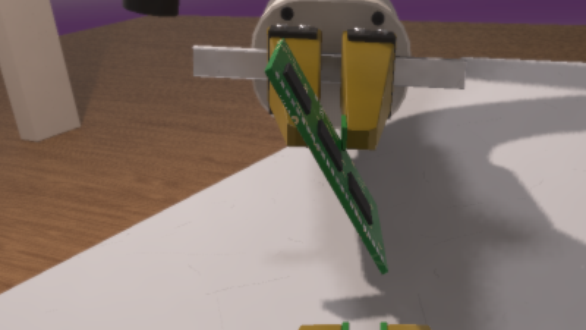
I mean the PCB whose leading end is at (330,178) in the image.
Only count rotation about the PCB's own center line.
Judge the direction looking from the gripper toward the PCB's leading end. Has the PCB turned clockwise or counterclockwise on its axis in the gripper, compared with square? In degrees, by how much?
Clockwise, 31°
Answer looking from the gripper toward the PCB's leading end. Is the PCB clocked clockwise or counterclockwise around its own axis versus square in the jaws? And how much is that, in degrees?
Clockwise, 31°
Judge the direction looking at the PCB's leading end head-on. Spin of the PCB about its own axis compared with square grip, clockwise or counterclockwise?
Counterclockwise
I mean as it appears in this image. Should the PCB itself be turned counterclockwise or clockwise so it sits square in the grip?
Clockwise
